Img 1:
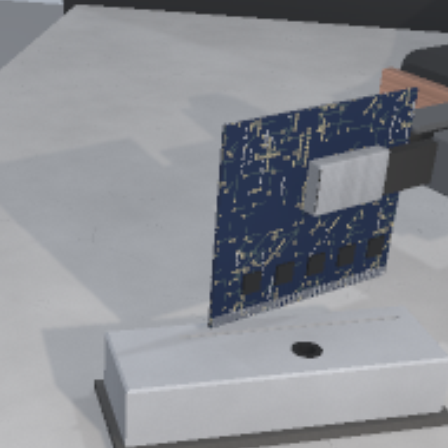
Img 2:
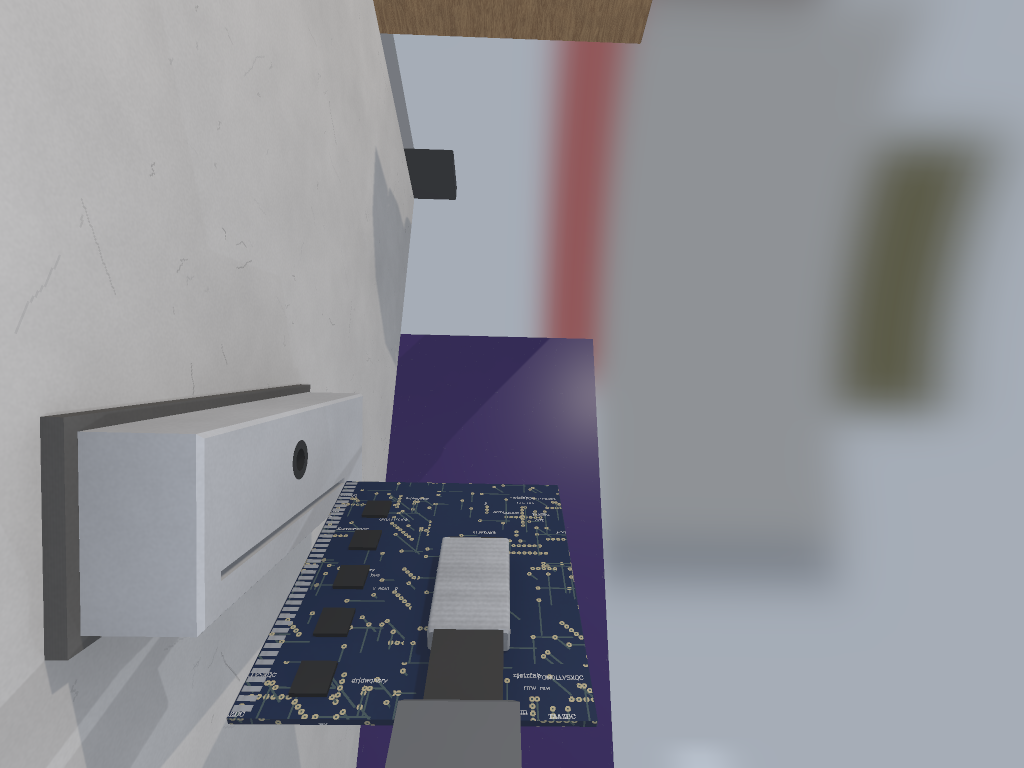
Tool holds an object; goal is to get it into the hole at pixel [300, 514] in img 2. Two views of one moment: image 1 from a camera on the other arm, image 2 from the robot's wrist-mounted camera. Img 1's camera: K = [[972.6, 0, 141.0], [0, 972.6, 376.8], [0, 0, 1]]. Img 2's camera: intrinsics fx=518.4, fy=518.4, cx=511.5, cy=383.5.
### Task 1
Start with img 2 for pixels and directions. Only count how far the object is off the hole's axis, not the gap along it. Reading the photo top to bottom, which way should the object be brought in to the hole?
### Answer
Toward the top
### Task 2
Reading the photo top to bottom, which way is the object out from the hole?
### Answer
Toward the bottom
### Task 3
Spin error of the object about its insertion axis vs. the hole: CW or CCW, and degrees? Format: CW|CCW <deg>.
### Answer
CCW 20
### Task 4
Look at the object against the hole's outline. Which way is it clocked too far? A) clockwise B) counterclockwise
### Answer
B
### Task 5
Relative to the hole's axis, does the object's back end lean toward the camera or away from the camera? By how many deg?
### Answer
0°
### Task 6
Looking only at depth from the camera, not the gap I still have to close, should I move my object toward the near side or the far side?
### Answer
Toward the far side.
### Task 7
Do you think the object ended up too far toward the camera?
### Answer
Yes
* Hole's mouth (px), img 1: (291, 327)
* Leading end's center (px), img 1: (300, 299)
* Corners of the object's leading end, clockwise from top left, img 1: (212, 325), (377, 274), (380, 276), (214, 327)
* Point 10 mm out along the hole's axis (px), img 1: (294, 301)
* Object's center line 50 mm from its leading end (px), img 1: (318, 164)
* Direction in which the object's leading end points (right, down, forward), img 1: [-0.03, 0.83, 0.55]
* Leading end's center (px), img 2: (302, 569)
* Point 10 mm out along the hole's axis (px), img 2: (337, 515)
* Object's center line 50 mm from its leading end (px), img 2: (496, 572)
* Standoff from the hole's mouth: 3.5 mm
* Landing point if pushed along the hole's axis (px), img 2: (289, 569)
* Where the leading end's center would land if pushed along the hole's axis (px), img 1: (299, 308)
